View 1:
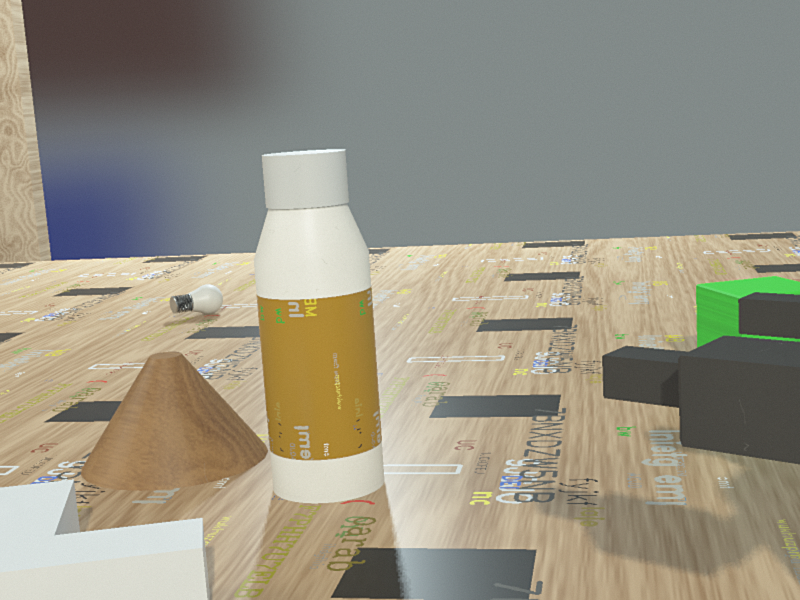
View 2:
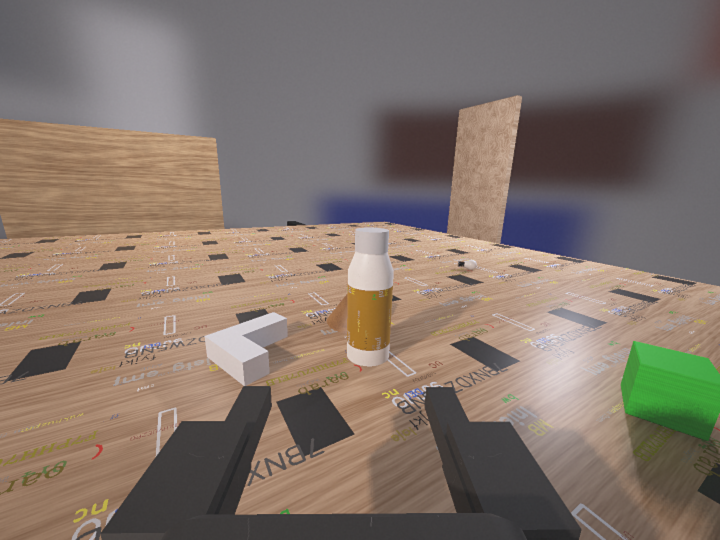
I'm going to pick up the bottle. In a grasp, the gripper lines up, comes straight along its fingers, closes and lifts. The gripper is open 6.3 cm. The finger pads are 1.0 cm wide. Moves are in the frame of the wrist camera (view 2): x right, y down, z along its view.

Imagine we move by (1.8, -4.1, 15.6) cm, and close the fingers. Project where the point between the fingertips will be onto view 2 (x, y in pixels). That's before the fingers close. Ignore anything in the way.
(374, 282)

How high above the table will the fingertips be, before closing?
6.6 cm

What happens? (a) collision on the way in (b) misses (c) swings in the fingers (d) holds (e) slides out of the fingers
d

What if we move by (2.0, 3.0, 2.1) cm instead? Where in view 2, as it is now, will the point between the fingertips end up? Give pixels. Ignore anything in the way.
(391, 439)

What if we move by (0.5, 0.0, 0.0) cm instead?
(361, 396)

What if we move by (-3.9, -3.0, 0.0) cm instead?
(253, 322)
